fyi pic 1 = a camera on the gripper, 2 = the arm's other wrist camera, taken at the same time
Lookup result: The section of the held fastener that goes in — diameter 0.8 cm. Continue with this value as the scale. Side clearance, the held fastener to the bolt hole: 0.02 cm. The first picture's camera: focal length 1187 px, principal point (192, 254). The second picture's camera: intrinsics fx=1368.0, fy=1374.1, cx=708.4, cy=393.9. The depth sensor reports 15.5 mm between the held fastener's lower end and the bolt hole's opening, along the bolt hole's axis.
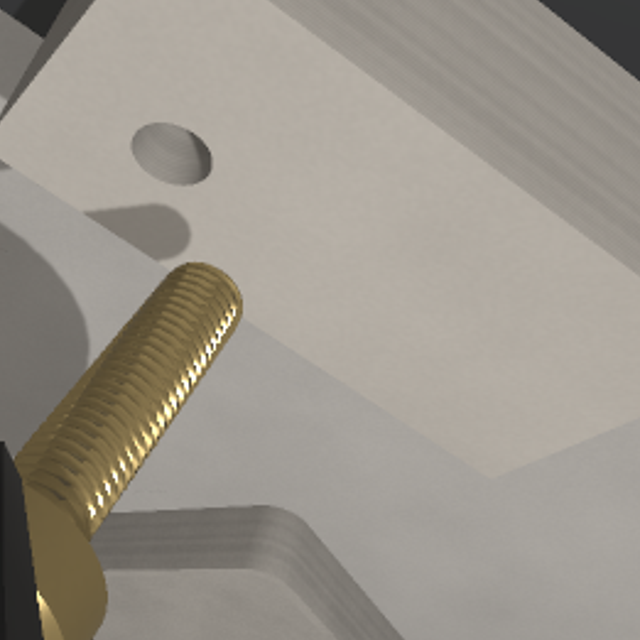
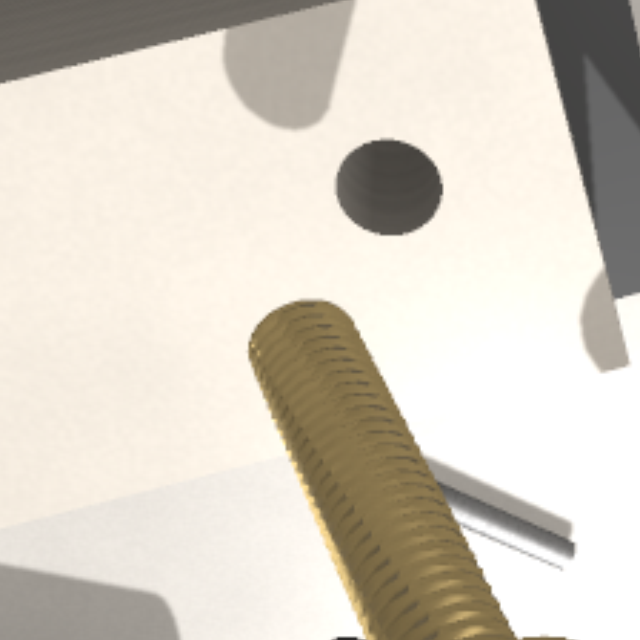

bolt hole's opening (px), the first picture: (171, 154)
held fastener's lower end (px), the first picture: (203, 298)
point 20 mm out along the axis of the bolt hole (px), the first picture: (105, 307)
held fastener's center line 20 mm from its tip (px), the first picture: (109, 422)
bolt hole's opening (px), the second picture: (389, 188)
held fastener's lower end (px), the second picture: (301, 341)
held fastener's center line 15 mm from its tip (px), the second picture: (365, 478)
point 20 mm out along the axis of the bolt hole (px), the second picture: (385, 312)
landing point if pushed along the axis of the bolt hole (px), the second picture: (313, 243)
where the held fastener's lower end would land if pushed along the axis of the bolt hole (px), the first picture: (247, 180)
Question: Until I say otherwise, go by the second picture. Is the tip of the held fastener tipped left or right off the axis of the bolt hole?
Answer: left
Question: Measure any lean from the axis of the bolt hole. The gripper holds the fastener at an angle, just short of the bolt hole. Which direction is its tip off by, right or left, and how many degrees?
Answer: Left, 19 degrees
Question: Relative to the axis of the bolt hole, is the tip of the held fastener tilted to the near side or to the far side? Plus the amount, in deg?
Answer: 6 deg to the near side
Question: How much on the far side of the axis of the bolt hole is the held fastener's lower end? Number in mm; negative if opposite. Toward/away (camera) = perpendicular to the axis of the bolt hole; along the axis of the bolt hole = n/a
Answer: 5.6
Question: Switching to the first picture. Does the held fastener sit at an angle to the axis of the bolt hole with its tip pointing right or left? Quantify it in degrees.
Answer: 11 deg right
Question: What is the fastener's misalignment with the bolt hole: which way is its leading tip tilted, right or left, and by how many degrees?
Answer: Right, 11 degrees
